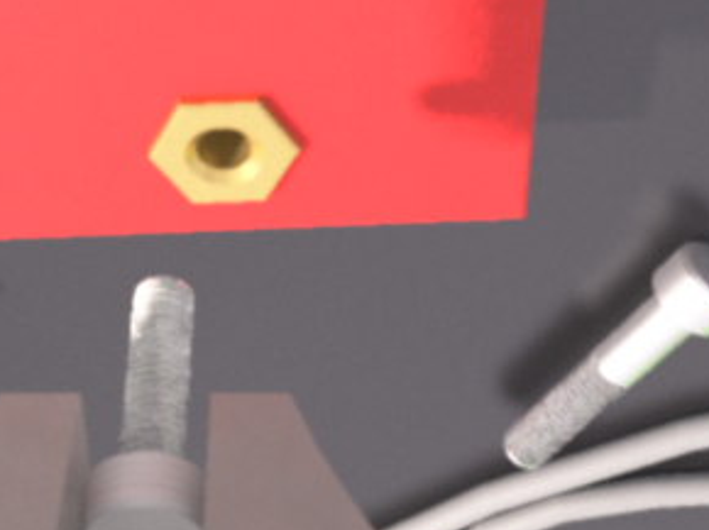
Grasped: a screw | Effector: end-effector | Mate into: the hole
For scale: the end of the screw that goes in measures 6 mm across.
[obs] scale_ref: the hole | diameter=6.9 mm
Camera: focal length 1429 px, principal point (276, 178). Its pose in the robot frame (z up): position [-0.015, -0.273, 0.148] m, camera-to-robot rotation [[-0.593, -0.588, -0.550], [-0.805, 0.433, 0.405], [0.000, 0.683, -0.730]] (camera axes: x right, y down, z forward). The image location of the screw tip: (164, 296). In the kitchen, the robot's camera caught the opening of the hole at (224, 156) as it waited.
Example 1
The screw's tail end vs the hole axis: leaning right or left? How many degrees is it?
0°

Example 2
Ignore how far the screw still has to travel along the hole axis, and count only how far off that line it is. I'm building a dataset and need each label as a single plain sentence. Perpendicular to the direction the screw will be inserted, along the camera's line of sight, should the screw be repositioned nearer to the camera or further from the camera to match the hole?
It should be repositioned further from the camera.

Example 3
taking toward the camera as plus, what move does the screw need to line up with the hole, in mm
-7 mm

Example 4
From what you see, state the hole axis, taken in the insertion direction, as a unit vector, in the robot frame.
[0.00, 0.00, -1.00]

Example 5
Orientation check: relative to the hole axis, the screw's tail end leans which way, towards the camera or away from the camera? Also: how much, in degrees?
1° towards

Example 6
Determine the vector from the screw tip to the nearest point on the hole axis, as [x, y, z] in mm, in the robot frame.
[-8.9, 0.3, 0.0]

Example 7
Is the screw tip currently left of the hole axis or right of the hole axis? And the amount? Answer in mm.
6 mm left

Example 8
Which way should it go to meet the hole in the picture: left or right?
Right

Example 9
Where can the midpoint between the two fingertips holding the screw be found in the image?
(150, 450)

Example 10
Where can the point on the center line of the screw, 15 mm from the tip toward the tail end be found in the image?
(155, 413)

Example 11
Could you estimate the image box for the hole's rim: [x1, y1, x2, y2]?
[195, 134, 252, 177]

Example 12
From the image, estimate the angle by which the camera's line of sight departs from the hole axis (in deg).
42

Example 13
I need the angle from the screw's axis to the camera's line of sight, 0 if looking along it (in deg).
47

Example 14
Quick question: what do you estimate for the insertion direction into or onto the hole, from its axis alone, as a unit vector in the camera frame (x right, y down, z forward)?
[0.00, -0.68, 0.73]

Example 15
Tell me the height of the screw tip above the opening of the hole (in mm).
29

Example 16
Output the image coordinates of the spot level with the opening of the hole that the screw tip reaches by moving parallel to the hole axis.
(178, 109)
